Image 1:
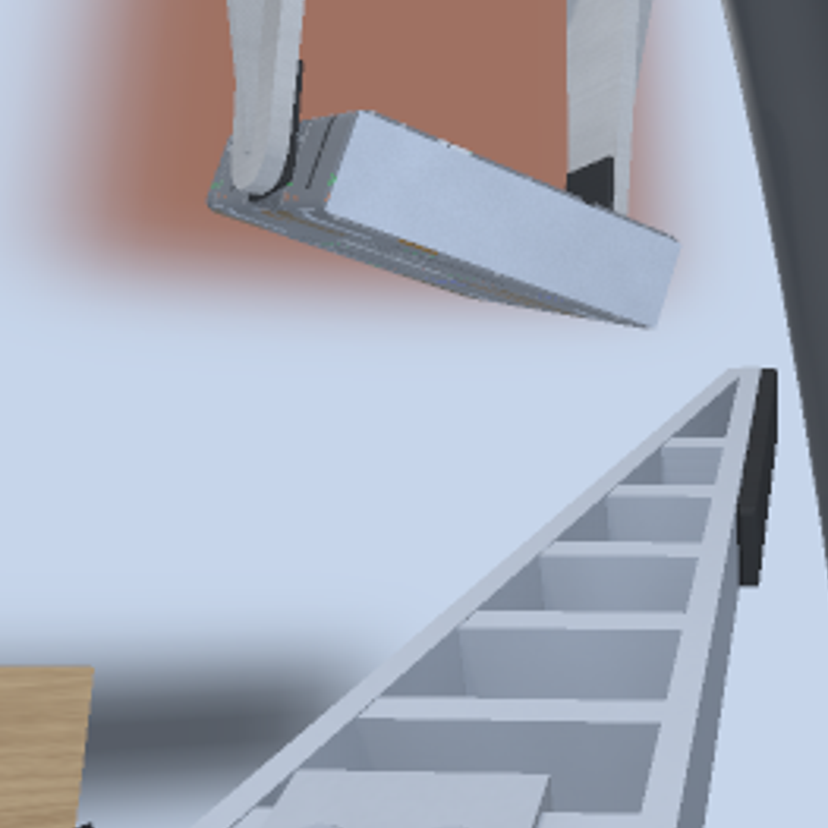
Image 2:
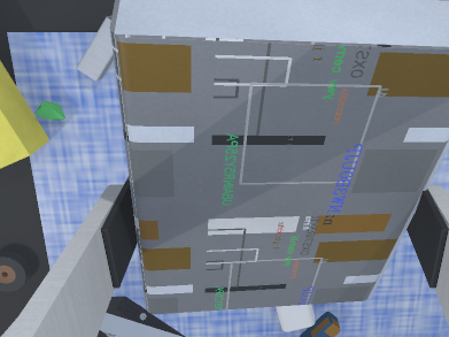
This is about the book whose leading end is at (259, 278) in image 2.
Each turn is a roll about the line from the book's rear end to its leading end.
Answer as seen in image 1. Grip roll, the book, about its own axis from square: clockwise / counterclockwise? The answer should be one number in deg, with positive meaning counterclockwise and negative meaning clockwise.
-7.8
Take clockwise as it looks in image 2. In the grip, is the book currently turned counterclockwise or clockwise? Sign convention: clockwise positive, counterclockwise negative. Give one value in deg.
-7.8
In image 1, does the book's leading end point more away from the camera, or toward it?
toward
